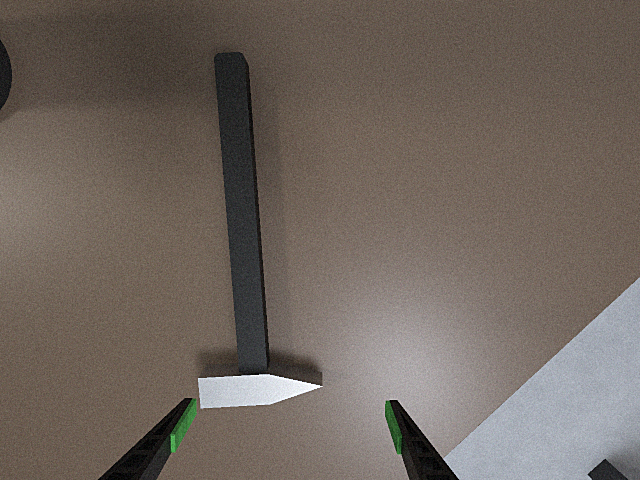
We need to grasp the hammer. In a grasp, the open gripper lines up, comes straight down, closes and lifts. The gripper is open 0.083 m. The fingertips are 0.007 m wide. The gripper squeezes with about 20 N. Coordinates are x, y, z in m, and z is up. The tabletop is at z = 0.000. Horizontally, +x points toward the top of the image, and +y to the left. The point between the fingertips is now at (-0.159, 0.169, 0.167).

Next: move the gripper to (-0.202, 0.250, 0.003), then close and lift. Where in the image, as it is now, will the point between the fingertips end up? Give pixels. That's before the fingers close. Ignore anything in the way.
(211, 354)

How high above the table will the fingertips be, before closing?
0.003 m

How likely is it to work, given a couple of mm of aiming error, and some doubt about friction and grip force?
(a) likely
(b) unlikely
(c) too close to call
b

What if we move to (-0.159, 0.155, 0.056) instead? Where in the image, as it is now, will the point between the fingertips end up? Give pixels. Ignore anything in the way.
(320, 325)

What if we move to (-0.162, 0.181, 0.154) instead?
(269, 398)
